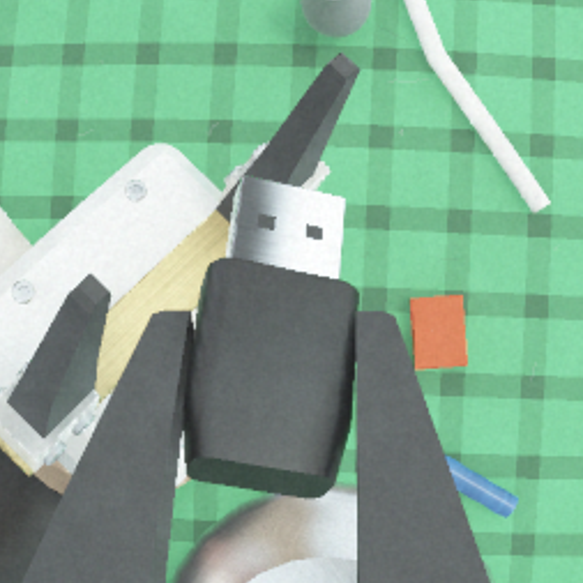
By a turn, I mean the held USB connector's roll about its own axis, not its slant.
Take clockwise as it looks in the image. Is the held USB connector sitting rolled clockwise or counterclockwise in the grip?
Clockwise
